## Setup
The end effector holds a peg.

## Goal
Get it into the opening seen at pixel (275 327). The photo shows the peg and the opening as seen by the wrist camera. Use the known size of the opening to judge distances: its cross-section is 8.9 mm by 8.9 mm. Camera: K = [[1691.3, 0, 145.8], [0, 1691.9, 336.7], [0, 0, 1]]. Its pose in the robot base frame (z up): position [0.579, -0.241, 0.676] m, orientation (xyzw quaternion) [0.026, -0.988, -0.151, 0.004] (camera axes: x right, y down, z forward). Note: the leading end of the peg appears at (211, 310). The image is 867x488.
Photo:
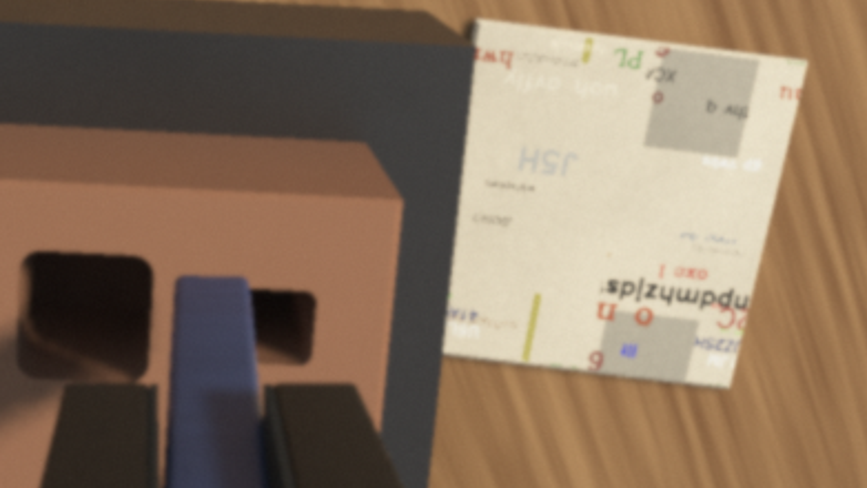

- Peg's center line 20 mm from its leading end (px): (212, 369)
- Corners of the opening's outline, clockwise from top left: (238, 287), (318, 291), (311, 366), (233, 362)
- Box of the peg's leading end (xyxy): [173, 274, 248, 346]
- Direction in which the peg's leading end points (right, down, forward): [0.03, -0.29, 0.96]
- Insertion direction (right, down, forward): [0.00, -0.30, 0.95]
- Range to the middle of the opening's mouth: 19.2 cm
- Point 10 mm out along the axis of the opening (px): (282, 354)
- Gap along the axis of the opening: 11.4 mm
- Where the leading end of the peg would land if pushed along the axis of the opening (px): (207, 281)
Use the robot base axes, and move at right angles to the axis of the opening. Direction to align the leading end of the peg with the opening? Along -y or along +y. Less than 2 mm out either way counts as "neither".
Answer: +y
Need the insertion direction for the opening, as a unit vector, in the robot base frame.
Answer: [0.00, 0.00, -1.00]
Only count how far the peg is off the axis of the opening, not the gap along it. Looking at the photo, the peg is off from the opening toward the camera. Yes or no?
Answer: Yes
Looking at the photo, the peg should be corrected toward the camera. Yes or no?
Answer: No
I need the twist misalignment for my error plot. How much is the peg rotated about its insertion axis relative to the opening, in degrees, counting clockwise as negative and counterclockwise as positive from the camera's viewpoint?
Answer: 3°
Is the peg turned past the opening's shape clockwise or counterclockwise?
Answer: counterclockwise
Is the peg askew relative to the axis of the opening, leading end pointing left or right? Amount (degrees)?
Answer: 2° right
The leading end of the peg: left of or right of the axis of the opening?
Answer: Left
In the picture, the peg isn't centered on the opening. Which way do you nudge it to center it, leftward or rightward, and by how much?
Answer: Rightward, 6.5 mm
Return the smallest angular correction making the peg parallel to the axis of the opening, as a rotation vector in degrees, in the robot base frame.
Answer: [0, -2, 0]
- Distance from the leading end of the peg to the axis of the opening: 9.4 mm
